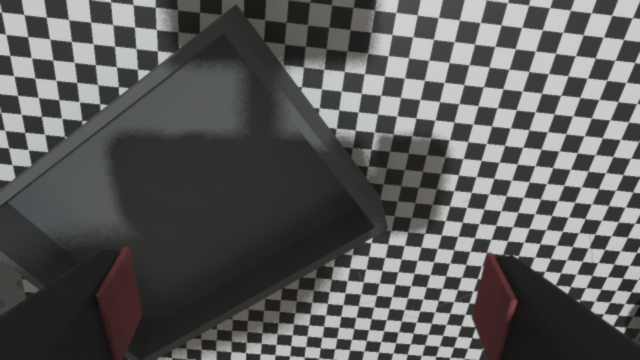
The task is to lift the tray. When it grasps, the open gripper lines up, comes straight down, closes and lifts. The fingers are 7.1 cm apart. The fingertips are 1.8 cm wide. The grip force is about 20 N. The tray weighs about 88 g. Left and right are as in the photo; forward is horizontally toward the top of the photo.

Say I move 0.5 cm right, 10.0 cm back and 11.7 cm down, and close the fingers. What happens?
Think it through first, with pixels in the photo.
Open fingertips: (255, 281) and (391, 283)
Their height above the table: 0.5 cm
Way in: a finger hits the tray at (249, 299).
Answer: A finger hits the tray on the way in.

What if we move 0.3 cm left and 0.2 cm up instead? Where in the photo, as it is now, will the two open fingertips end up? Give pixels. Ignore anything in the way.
(121, 287) and (468, 291)

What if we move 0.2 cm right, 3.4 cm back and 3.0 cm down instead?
(196, 304) and (435, 307)

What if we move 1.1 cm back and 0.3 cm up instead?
(142, 329) and (474, 333)

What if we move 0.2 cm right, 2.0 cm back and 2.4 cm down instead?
(188, 279) and (448, 283)

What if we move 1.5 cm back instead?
(149, 333) and (468, 337)

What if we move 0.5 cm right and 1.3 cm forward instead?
(152, 226) and (516, 232)

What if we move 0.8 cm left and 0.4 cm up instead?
(91, 296) and (447, 301)
